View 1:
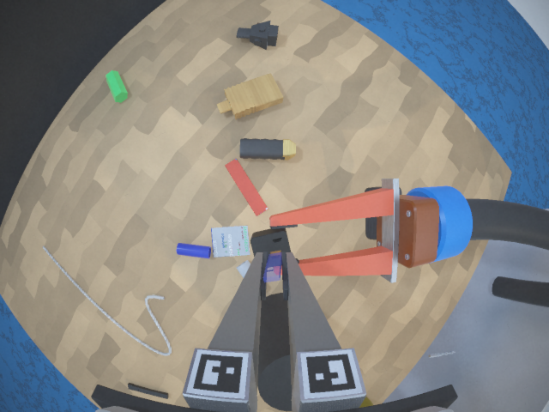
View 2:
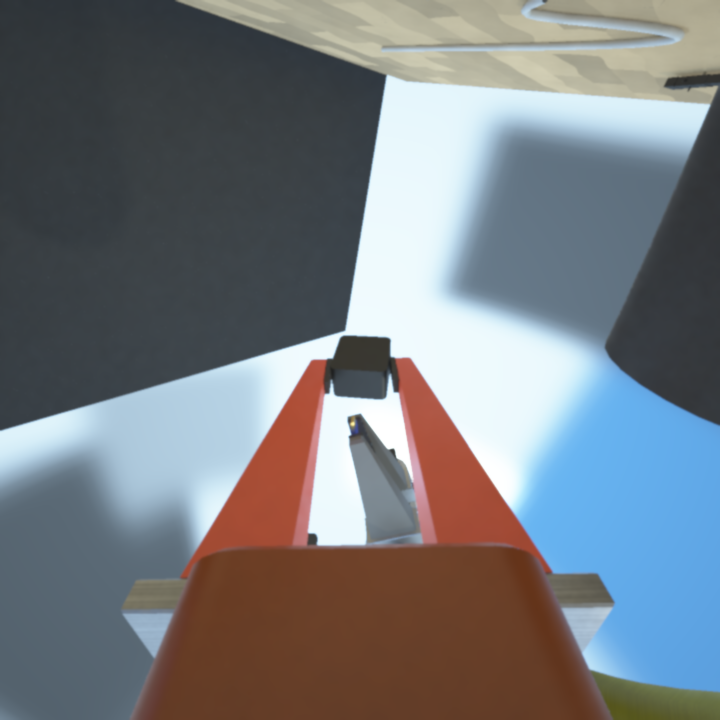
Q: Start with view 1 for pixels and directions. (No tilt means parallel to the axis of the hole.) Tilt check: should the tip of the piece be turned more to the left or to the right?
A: left
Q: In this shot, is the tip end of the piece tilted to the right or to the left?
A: It's tilted to the right.
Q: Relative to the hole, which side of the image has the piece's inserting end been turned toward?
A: Right
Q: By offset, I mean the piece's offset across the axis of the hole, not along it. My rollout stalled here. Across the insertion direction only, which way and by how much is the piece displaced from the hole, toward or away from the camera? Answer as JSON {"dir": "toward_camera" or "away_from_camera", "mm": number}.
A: {"dir": "away_from_camera", "mm": 1}
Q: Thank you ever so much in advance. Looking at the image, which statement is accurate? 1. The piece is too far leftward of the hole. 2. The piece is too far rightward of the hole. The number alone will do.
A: 1
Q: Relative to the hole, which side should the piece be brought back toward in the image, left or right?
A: Right
